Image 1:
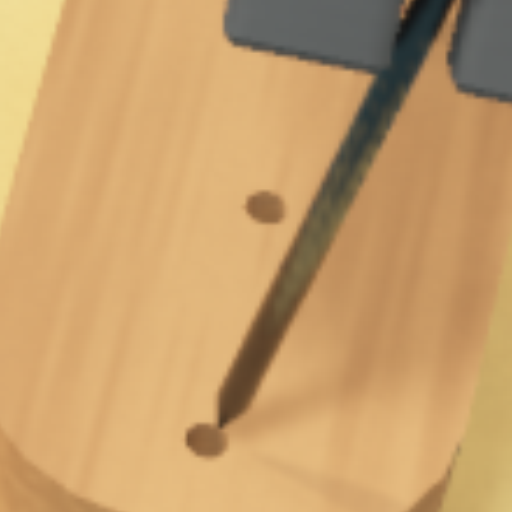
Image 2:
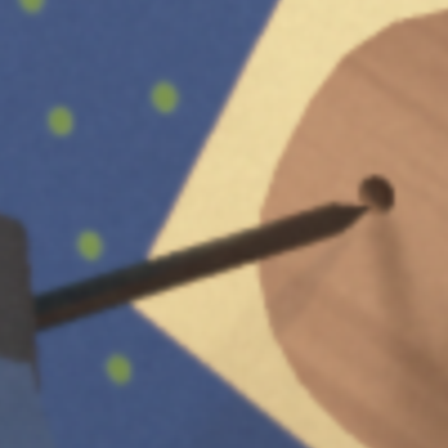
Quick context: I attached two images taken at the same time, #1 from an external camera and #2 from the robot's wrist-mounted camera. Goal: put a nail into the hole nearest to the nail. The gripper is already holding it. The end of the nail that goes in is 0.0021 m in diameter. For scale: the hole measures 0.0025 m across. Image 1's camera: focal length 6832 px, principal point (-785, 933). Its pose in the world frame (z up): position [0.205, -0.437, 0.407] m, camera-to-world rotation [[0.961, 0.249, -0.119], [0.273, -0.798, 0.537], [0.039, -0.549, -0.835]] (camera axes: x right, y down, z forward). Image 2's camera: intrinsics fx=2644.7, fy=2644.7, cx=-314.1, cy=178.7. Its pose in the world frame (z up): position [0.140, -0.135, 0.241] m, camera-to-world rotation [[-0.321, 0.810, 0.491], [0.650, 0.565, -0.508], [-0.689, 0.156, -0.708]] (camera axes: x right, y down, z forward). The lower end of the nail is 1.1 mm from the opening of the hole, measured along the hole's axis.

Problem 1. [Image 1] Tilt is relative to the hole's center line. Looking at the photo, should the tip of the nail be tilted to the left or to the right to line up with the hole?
To the right.
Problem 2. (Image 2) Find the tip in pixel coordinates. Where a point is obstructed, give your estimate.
(367, 208)
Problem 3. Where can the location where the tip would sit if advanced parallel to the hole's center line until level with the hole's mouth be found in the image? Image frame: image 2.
(376, 205)
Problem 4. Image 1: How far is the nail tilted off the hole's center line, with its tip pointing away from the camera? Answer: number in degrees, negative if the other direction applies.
5
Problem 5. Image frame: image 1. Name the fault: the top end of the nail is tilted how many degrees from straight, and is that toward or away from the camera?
5 degrees toward the camera
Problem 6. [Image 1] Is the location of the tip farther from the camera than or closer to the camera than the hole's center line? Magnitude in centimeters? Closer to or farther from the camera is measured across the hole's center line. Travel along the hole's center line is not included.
Farther, 0.03 cm
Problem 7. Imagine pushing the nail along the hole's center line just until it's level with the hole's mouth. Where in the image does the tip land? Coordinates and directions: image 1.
(216, 438)
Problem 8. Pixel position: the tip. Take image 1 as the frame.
(219, 426)
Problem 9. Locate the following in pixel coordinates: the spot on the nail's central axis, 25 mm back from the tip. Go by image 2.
(80, 300)
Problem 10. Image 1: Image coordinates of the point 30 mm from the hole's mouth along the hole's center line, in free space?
(296, 99)
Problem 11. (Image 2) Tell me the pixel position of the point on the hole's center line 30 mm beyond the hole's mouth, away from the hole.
(87, 287)
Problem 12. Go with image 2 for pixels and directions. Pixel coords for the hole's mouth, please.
(376, 195)
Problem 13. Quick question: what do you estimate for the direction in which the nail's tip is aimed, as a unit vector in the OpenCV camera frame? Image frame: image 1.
[-0.12, 0.44, 0.89]
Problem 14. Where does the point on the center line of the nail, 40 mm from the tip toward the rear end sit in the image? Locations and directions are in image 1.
(415, 36)
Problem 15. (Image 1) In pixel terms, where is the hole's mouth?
(206, 440)
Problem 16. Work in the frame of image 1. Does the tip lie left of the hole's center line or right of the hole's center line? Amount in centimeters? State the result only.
Right, 0.05 cm
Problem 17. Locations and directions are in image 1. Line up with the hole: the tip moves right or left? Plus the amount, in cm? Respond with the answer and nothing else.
Left, 0.05 cm
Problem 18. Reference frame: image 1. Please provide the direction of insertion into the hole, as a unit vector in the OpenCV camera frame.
[-0.04, 0.55, 0.83]
